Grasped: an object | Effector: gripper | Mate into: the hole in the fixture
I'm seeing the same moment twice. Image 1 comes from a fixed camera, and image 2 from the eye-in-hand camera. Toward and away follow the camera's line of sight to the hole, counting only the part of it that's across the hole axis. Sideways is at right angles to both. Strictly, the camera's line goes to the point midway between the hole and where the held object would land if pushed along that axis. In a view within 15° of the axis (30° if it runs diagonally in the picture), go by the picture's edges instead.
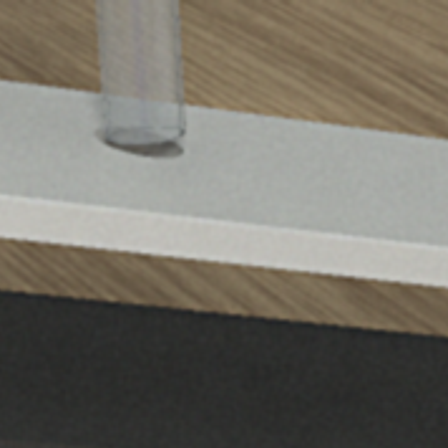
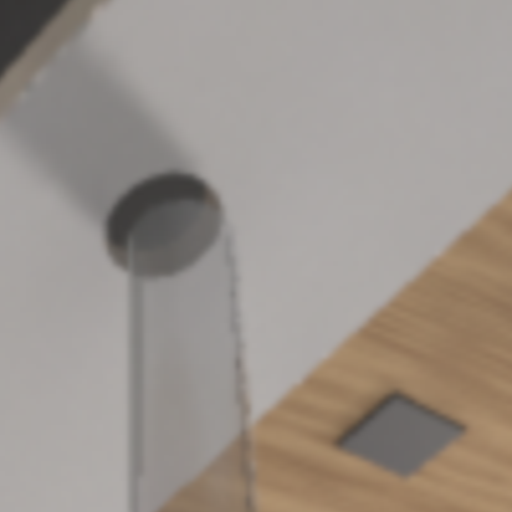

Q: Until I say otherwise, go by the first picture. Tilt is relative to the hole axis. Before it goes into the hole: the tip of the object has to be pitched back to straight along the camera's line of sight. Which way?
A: Away from the lens
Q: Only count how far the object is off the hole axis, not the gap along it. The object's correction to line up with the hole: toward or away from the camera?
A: Away
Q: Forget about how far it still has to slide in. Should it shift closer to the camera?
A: No
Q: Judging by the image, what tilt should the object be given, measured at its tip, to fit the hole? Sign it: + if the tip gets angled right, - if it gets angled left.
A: -15.8°
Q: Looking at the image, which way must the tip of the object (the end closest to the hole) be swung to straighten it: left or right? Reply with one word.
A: left
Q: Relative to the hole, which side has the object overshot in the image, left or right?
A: Right
